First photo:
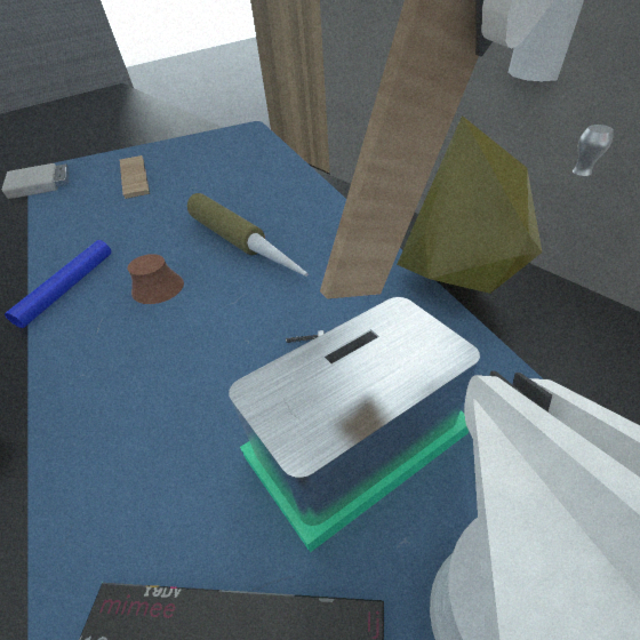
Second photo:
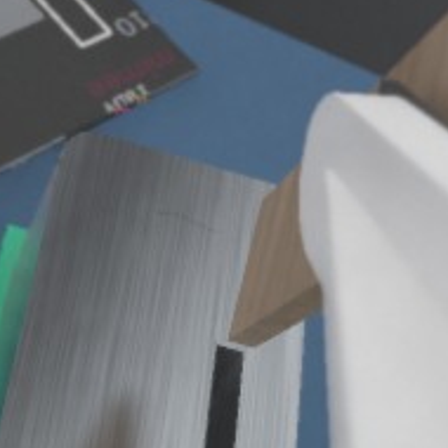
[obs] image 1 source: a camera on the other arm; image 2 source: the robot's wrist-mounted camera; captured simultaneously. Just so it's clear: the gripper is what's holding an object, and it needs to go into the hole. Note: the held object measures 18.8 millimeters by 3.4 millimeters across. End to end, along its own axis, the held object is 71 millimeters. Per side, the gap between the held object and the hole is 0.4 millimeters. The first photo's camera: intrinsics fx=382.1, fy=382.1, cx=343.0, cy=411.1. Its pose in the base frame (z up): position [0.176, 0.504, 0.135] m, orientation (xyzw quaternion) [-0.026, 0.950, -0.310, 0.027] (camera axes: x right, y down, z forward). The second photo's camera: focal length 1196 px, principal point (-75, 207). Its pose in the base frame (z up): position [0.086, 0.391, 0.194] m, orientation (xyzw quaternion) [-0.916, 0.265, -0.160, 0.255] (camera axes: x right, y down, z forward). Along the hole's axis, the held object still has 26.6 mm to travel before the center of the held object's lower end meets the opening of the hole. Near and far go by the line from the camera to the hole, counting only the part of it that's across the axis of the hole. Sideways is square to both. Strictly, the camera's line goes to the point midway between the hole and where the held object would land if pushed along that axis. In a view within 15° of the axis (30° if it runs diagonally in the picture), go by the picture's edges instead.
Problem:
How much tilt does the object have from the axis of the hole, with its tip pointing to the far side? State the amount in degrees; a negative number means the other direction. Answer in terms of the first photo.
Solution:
-9

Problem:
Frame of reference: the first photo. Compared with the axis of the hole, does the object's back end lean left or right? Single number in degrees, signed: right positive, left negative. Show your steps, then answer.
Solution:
Tip at (351, 293)
50 mm back along its center line: (439, 44)
If it were straight, that would be at (345, 30)
The difference has a component of 99.6 px right
At about 5.95 px/mm, that's 99.6 / 5.95 = 16.7 mm
Its back end leans asin(16.7 / 50) = 20° that way, so its tip points left
So: 20

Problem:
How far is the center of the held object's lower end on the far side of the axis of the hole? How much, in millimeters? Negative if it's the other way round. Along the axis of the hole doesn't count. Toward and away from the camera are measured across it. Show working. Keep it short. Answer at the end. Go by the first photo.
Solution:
The first photo: tip at (351, 293), hole at (351, 346)
The second photo: tip at (257, 273), hole at (225, 405)
Let g be the gap along the axis, d the offset away from the first photo's camera, and s the offset to the right in the first photo
s ≈ 0.3 mm
In the first photo it looks 13.8 mm out along the axis: 0.72 g + 0.7 d = 13.8
In the second photo it looks -7.6 mm across the axis (right is positive): 0.99 d - 0.14 s = -7.6
Solving: g = 26.6 mm, d = -7.6 mm
So: -7.6
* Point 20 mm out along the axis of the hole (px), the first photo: (350, 296)
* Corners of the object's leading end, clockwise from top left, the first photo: (319, 292), (373, 288), (380, 294), (326, 299)
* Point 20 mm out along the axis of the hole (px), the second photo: (281, 341)
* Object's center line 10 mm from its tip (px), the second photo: (278, 256)
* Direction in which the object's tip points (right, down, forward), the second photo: [0.01, 0.26, 0.97]
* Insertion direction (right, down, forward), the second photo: [-0.16, 0.55, 0.82]
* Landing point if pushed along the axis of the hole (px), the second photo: (186, 366)
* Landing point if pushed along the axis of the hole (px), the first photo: (352, 362)

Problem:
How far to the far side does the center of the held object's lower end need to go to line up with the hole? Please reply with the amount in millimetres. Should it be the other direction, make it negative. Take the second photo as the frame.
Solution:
-1.1
